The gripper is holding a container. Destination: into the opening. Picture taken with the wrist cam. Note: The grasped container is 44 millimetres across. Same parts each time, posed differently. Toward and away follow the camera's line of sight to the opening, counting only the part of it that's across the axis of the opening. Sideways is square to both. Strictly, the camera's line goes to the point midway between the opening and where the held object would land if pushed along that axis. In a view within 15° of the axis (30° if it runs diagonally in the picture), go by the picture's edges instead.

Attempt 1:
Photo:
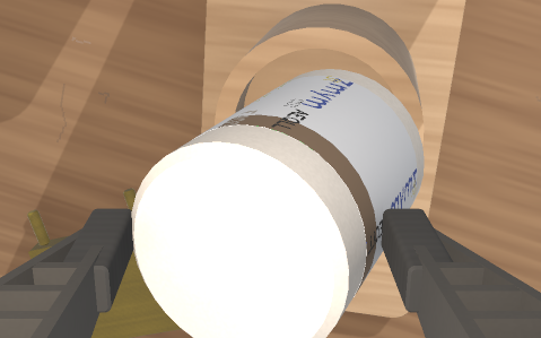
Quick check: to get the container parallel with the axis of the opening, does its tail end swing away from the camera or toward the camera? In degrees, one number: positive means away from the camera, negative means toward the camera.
-5.1
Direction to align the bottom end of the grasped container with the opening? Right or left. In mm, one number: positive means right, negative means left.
-7
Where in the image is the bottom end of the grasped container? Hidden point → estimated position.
(337, 154)

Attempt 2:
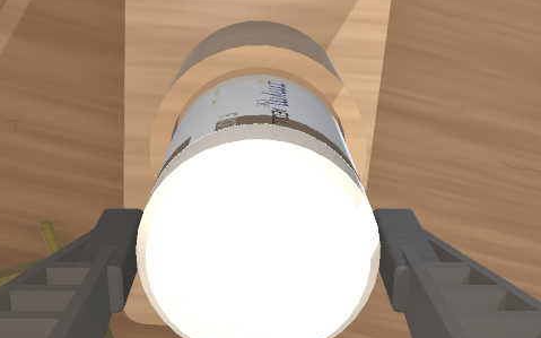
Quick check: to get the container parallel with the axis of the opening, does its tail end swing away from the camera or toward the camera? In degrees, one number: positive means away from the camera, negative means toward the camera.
0.0
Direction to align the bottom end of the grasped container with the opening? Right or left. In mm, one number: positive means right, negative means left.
0
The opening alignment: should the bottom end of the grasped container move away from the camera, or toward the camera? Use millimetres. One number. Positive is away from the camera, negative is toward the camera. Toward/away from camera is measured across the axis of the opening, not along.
0
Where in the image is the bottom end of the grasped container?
(258, 158)

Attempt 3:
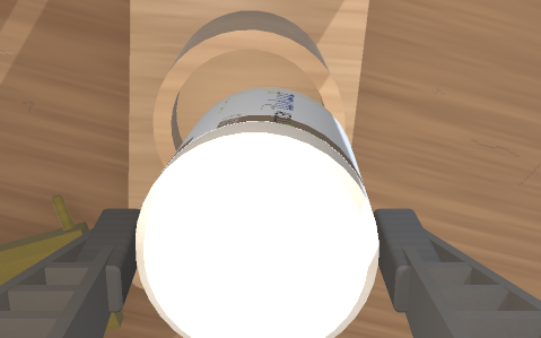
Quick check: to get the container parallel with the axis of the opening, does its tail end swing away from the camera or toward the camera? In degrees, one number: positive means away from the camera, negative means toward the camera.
4.0
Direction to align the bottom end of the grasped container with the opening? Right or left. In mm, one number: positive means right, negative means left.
-5
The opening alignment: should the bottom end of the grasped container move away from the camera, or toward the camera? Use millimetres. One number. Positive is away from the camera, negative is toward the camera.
-4
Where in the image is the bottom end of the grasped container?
(268, 171)

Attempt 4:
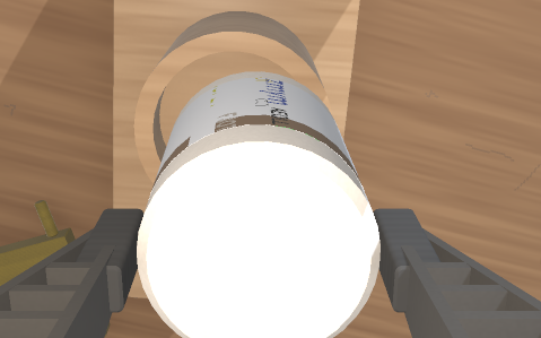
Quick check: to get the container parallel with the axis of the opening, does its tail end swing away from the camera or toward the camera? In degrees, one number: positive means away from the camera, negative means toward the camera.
-1.1
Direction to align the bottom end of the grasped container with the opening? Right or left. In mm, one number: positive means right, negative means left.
-6
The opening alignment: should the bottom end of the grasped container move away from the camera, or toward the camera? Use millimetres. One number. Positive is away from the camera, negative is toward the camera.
0
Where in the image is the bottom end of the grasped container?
(255, 155)

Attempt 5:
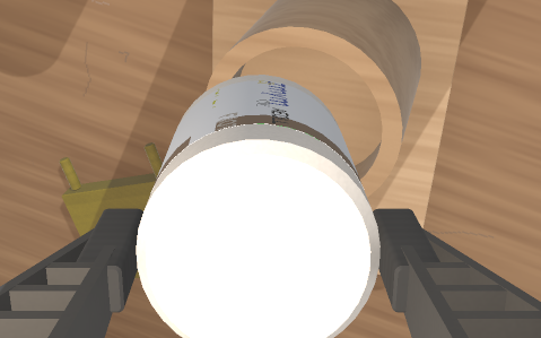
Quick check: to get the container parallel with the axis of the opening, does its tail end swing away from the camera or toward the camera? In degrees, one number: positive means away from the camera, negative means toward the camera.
17.3
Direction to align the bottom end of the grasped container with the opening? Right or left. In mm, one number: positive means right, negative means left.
5
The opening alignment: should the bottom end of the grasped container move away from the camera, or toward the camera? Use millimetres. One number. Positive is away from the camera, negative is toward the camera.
-3
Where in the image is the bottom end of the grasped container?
(258, 158)

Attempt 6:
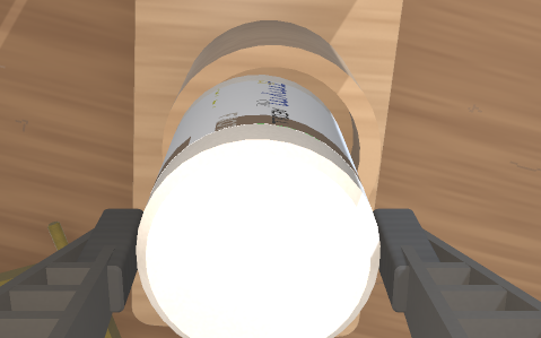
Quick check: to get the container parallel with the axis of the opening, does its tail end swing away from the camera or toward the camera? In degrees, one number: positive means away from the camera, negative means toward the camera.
0.0
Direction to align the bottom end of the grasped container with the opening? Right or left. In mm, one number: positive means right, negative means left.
3
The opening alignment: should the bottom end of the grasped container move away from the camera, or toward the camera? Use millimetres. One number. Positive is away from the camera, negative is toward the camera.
0
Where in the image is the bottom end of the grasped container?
(258, 158)

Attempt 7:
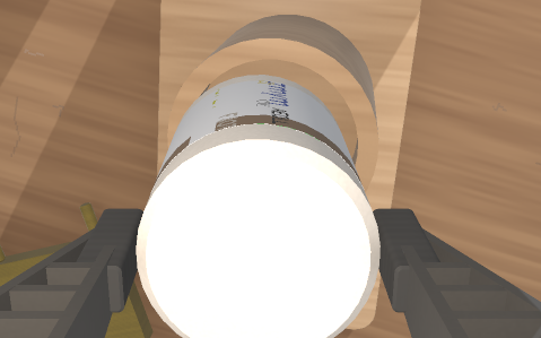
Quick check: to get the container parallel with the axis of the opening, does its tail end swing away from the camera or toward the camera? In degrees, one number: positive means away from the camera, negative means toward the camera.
2.8
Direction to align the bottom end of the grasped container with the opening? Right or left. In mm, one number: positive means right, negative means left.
2
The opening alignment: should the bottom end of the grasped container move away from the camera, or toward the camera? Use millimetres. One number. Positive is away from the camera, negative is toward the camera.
-2
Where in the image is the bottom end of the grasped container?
(258, 158)

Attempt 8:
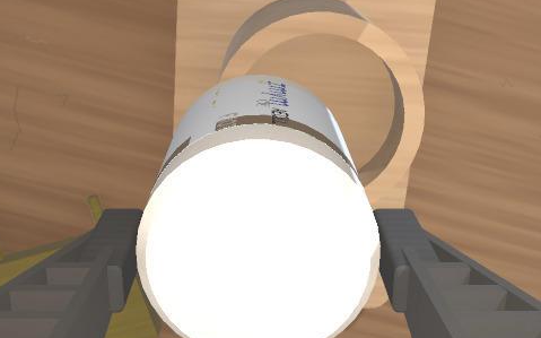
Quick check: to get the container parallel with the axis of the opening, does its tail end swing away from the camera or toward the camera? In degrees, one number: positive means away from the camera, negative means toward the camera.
0.0
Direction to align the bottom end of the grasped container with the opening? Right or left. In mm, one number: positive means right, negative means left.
17
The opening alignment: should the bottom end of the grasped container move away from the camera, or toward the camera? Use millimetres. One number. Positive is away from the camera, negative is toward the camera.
-5
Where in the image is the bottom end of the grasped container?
(258, 158)
